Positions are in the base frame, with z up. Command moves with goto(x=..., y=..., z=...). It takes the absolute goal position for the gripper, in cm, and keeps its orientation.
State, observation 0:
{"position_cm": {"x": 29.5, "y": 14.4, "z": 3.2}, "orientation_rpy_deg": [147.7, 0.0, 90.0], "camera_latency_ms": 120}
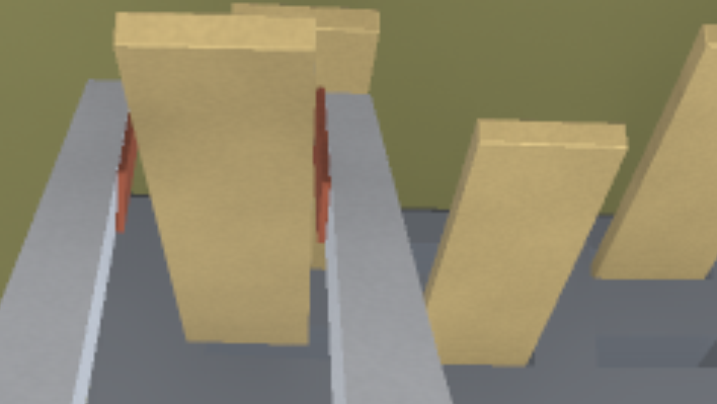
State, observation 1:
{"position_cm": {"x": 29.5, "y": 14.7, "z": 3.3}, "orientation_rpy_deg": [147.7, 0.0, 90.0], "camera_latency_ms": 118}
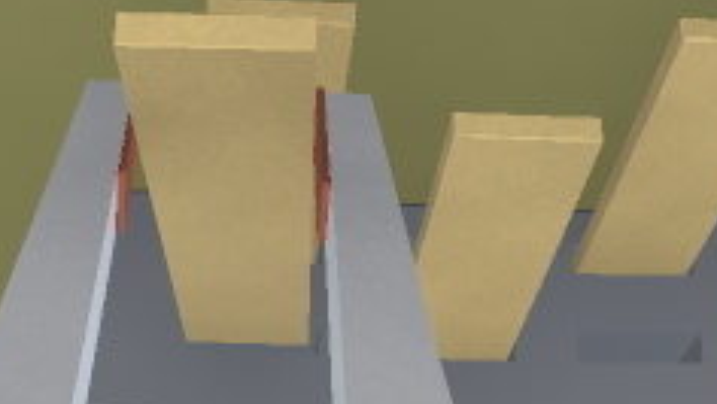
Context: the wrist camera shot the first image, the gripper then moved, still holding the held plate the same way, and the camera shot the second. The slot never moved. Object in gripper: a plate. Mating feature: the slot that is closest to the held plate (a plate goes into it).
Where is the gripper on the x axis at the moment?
29.5

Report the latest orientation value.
[147.7, 0.0, 90.0]

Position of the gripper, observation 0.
{"x": 29.5, "y": 14.4, "z": 3.2}

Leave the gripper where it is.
goto(x=29.5, y=14.7, z=3.3)
